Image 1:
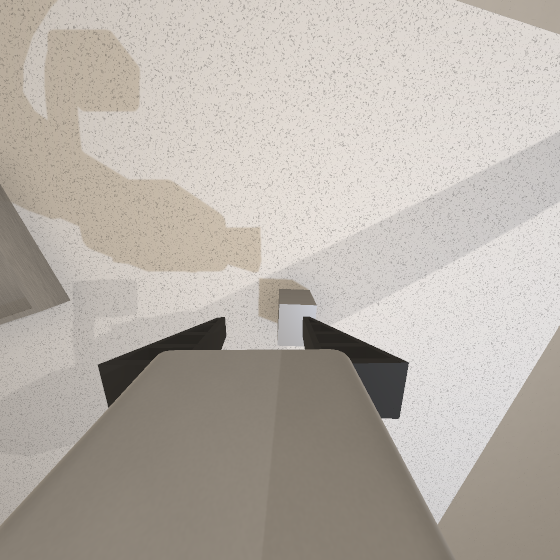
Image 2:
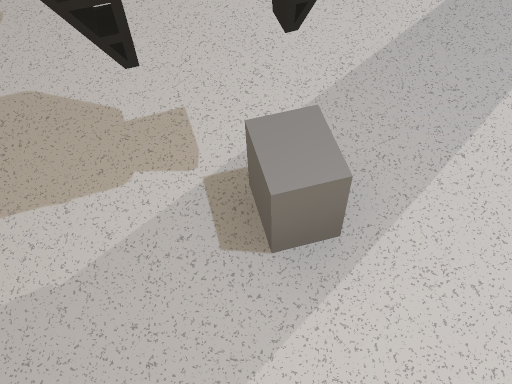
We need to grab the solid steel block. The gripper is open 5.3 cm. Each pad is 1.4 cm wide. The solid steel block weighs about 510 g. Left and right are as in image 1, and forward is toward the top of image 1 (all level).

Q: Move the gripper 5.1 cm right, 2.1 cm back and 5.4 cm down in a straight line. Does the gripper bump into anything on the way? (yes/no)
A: yes
